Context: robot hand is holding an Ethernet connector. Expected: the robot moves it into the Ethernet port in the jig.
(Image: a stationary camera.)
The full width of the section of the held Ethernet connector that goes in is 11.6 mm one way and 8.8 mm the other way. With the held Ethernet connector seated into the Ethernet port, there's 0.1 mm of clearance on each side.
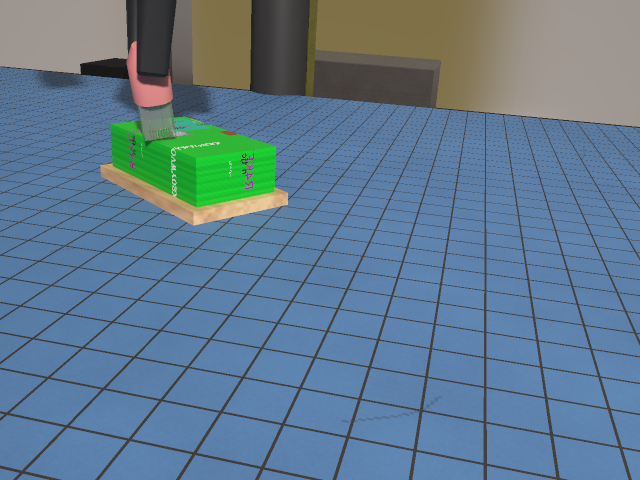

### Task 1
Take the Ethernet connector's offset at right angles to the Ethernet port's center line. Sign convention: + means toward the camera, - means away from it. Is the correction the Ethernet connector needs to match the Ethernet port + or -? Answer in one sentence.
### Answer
The correction is -.

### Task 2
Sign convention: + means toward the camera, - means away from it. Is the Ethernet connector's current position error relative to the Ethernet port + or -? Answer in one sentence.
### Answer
The error is +.

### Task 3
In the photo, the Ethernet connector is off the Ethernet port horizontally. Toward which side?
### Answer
The left side

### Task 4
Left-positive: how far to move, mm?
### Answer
-5 mm

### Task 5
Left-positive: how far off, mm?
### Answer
5 mm

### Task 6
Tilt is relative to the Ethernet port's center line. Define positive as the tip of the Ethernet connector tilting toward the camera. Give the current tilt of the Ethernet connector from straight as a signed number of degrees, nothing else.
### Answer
-20

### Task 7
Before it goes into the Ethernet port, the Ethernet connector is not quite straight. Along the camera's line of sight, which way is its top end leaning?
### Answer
Toward the camera

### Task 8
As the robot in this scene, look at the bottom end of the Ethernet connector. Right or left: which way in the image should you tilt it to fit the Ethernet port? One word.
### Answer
left

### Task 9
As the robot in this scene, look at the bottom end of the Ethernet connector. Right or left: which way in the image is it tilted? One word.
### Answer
right

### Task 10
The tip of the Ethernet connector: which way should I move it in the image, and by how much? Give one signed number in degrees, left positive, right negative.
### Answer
6°

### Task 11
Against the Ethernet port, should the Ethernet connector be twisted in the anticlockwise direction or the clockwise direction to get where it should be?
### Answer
anticlockwise
